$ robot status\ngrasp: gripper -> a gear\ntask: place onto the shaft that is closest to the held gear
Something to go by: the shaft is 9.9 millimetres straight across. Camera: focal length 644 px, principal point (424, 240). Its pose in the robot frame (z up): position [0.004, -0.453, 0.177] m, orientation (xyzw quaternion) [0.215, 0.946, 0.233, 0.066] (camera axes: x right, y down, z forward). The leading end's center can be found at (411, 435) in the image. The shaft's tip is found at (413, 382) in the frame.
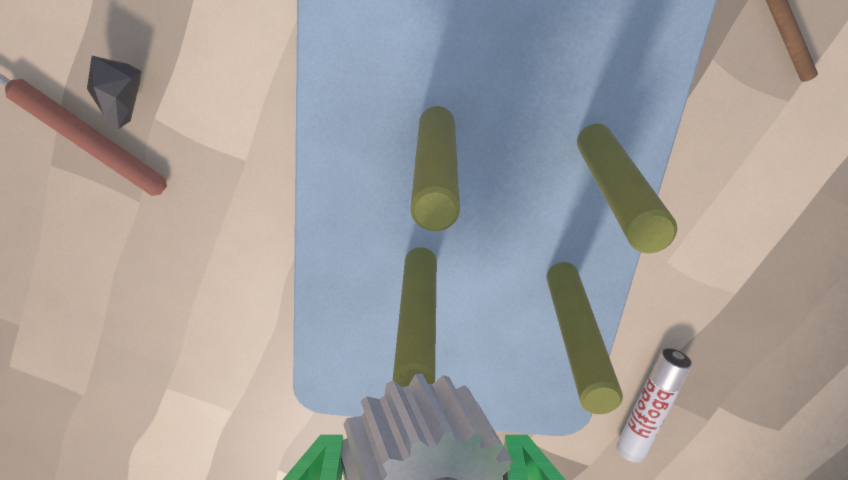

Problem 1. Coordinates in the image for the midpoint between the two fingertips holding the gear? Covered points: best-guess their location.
(424, 445)
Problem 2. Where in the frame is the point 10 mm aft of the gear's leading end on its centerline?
(425, 469)
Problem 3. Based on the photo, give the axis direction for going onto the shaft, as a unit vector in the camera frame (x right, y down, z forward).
[0.02, -0.47, 0.88]
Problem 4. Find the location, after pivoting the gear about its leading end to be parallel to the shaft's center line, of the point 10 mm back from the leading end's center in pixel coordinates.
(408, 472)
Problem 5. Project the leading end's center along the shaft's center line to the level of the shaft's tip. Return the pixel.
(413, 388)
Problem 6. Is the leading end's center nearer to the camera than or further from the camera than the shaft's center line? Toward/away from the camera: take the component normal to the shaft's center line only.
further
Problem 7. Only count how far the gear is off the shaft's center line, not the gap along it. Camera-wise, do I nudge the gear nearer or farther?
nearer
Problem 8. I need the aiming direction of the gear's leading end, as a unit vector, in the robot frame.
[0.31, -0.11, -0.94]
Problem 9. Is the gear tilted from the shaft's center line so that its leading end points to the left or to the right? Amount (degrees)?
left, 19°
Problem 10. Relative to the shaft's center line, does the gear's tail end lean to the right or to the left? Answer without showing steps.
right
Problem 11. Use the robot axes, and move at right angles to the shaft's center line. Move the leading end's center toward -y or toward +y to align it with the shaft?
-y
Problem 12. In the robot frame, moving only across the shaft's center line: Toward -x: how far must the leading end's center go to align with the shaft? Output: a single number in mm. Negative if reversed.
0.7
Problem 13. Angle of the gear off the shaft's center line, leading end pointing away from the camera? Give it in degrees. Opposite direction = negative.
3
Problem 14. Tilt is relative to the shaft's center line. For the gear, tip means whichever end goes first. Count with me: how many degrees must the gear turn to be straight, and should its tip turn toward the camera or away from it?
3 degrees, toward the camera.
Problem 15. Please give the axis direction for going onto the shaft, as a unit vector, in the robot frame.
[0.00, 0.00, -1.00]
